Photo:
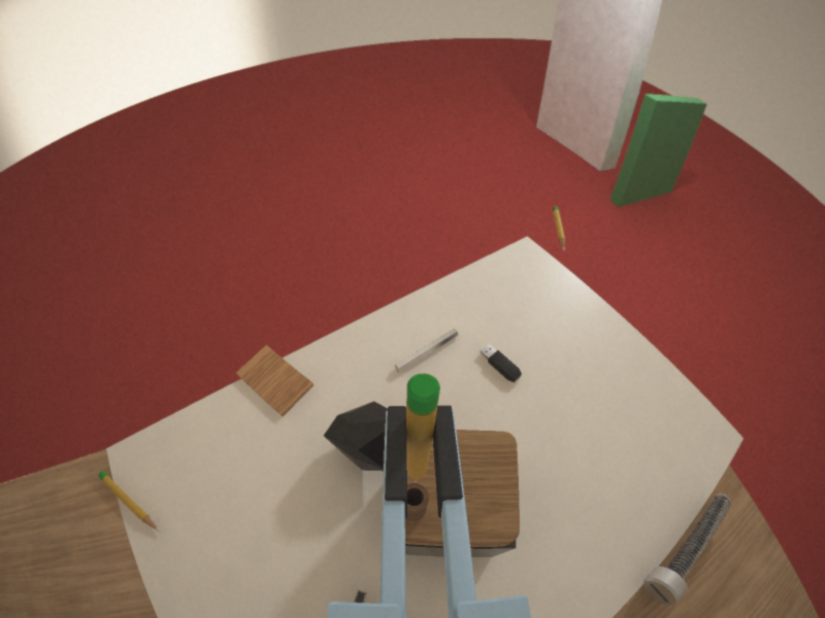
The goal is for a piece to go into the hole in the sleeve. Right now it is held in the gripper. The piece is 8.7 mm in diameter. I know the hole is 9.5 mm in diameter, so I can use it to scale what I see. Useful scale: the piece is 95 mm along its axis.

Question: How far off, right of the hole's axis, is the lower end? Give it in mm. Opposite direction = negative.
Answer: 0
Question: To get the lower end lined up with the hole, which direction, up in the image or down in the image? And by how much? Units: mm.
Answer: down, 4 mm
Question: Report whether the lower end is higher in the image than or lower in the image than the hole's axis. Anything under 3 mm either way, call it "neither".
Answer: higher
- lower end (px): (415, 481)
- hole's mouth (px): (413, 497)
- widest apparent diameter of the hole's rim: 19 px
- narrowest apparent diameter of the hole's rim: 18 px
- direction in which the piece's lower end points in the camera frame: [-0.02, 0.64, 0.77]
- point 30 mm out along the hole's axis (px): (415, 482)
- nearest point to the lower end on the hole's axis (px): (414, 489)
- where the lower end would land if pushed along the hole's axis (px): (414, 489)
